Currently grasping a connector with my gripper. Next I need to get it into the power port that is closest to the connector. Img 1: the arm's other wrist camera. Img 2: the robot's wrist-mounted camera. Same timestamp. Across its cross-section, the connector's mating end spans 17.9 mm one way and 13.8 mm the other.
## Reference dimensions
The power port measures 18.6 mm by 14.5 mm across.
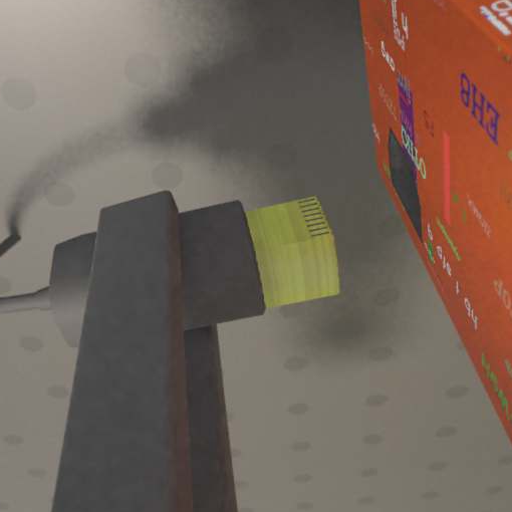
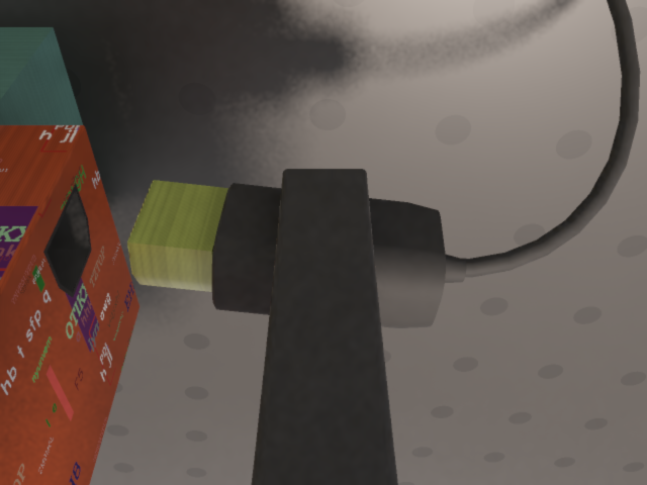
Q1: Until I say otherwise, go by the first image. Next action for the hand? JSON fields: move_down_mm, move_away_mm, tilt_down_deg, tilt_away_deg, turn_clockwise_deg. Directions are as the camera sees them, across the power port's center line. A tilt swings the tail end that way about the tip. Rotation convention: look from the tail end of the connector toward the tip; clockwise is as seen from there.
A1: {"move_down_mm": -7.9, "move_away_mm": -1.1, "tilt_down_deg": 2, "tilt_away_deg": 6, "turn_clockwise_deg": 0}
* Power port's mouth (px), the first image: (403, 179)
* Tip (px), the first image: (326, 240)
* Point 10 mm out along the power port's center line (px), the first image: (351, 193)
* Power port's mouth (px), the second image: (71, 245)
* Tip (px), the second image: (143, 236)
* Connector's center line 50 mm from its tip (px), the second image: (400, 263)
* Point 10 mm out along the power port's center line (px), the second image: (120, 245)
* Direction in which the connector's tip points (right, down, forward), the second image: [-0.99, -0.11, -0.03]
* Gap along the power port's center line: 17.0 mm
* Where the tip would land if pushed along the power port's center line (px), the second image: (55, 236)
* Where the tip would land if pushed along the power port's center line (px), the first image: (412, 218)
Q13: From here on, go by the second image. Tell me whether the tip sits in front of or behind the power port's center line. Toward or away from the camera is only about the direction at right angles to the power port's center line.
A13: In front
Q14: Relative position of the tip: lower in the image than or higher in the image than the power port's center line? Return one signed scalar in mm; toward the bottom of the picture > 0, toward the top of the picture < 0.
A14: -1.8
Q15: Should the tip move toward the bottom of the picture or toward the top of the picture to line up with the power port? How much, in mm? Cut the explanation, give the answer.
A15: Down, 1.8 mm
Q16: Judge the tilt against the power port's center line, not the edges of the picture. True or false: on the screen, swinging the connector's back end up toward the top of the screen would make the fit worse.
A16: False
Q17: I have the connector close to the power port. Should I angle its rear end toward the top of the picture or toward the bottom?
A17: Top
